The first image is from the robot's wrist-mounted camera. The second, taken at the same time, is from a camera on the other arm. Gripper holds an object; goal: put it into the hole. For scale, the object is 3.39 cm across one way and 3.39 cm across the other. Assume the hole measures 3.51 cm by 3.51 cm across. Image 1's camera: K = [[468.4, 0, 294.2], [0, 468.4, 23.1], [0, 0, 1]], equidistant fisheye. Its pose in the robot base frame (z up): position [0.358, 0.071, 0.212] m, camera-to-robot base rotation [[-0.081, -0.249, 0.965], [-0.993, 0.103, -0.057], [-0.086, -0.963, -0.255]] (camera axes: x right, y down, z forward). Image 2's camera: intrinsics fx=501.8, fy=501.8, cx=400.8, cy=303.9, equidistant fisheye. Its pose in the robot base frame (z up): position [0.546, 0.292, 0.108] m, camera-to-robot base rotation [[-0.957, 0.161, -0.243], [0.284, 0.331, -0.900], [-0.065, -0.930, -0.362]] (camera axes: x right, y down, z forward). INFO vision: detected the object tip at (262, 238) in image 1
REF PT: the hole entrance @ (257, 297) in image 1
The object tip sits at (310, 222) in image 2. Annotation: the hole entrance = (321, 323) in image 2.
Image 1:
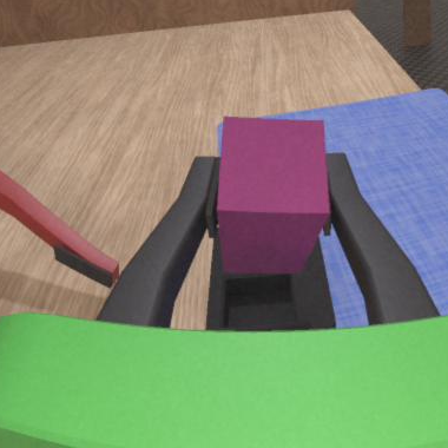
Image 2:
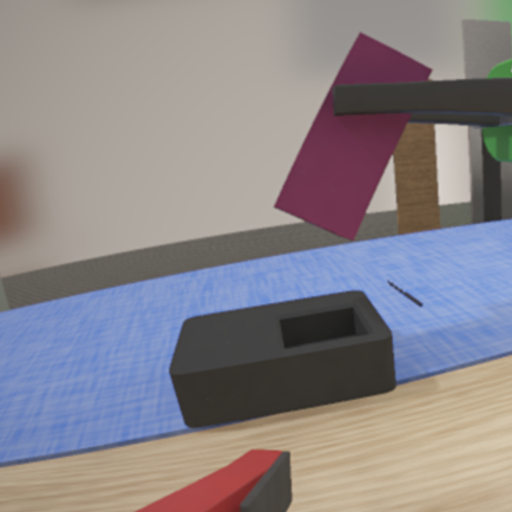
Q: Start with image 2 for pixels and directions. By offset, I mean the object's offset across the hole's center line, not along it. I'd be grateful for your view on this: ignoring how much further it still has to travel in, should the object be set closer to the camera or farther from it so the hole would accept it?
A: closer
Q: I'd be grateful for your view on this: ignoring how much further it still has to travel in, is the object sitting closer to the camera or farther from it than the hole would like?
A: farther
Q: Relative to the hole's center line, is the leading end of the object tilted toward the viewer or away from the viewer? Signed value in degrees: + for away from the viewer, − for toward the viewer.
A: -12
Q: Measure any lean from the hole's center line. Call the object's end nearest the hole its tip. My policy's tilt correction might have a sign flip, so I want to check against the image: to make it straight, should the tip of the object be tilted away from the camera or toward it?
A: The tip should be tilted away from the camera.
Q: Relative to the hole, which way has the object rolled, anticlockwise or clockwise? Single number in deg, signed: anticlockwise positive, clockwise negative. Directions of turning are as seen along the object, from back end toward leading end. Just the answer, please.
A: -3
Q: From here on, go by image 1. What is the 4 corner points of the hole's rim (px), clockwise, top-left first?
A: (225, 277), (289, 271), (294, 319), (222, 325)
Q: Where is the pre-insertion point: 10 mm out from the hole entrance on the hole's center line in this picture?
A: (254, 285)
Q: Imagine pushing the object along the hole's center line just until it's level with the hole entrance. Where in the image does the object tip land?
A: (272, 298)
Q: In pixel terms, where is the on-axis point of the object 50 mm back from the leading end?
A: (268, 197)
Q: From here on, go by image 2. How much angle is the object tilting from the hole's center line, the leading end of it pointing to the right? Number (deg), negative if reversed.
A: -31
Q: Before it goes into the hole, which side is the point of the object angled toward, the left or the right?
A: It's angled toward the left.
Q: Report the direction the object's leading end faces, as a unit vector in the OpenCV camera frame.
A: [-0.41, 0.91, 0.05]
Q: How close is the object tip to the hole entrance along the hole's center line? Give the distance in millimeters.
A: 42.7 mm
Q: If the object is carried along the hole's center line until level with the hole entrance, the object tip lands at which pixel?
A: (321, 317)
